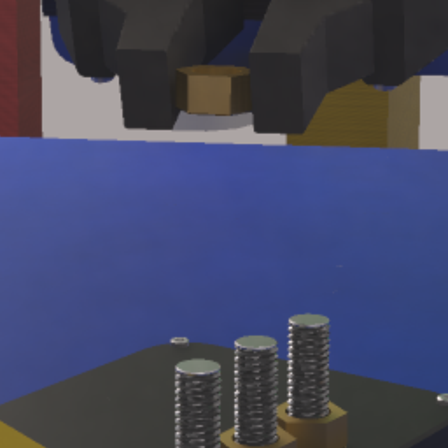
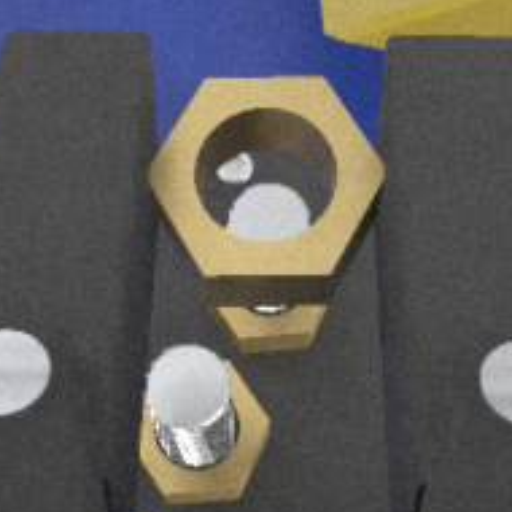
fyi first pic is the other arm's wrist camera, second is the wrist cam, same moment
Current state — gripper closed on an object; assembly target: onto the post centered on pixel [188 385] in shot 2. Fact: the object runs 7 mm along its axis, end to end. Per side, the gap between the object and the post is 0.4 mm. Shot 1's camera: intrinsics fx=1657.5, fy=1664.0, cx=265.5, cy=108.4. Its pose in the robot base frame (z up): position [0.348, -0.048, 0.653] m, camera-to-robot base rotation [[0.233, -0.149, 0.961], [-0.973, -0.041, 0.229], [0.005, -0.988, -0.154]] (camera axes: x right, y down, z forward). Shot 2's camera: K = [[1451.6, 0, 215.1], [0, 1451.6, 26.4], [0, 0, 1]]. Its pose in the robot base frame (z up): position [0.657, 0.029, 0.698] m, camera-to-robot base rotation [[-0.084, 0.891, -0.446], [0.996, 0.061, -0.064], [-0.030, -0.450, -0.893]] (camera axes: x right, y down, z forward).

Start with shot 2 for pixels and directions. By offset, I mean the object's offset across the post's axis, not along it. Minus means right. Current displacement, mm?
-7 mm

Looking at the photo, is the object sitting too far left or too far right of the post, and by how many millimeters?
Too far right, 7 mm

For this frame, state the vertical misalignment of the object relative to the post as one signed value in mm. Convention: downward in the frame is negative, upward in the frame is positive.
+2 mm

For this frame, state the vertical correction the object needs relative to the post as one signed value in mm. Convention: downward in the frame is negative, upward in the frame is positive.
-2 mm
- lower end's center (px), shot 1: [215, 109]
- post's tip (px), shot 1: [256, 341]
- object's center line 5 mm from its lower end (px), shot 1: [216, 81]
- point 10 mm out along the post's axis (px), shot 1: [256, 287]
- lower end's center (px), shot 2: [267, 211]
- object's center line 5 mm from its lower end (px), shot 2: [266, 183]
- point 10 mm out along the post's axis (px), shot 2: [182, 358]
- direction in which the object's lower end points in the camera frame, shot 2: [0.05, 0.46, 0.89]
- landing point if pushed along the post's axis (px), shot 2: [266, 367]
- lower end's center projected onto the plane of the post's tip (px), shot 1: [215, 342]
